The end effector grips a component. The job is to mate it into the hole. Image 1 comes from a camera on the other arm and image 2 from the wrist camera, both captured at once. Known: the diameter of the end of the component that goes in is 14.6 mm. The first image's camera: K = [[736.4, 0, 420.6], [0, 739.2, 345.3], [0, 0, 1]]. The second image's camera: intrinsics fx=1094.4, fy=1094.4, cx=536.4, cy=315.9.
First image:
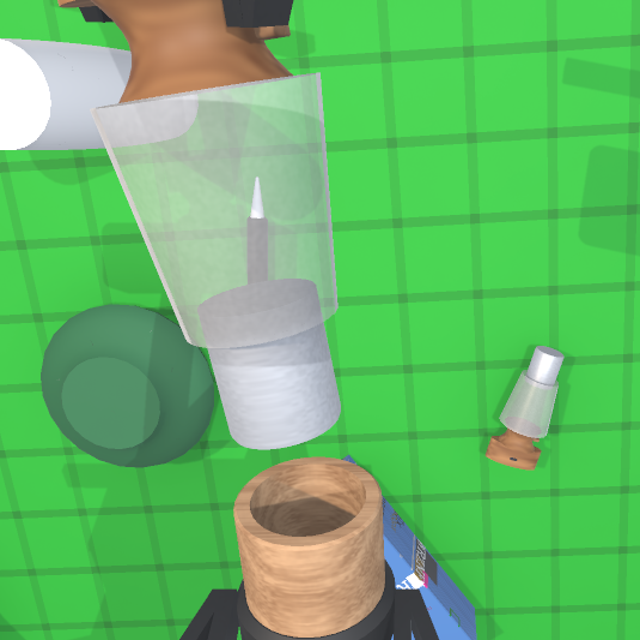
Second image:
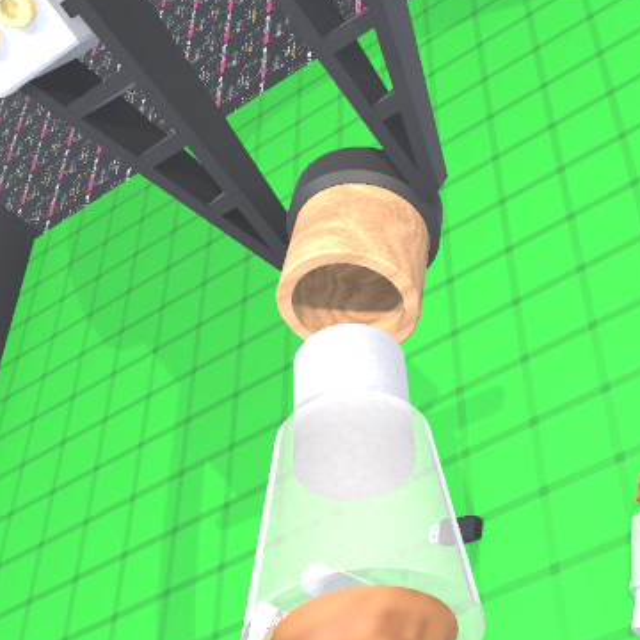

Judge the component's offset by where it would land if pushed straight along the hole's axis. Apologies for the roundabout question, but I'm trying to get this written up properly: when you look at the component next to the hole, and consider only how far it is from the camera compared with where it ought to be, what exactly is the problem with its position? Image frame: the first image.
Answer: It's too far from the camera
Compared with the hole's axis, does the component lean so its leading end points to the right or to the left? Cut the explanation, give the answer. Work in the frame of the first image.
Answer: Right
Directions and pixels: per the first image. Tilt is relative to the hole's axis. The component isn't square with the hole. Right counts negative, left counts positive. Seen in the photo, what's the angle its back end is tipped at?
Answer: 7°
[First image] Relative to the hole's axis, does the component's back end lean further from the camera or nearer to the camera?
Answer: Further
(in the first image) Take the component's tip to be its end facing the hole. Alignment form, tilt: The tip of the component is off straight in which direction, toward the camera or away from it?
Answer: The tip is off straight by 7° toward the camera.
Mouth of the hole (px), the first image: (308, 497)
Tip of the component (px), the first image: (287, 423)
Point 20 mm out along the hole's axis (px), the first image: (296, 368)
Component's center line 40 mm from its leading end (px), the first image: (211, 104)
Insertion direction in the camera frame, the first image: [0.01, 0.90, 0.44]
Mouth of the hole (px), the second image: (348, 306)
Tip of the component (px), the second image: (349, 362)
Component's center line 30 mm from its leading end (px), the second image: (360, 549)
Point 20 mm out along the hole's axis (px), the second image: (327, 411)
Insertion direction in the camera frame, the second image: [0.01, -0.67, 0.74]
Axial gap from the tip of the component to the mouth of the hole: 11.8 mm
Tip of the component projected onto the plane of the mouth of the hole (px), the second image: (361, 302)
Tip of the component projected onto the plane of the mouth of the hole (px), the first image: (294, 496)
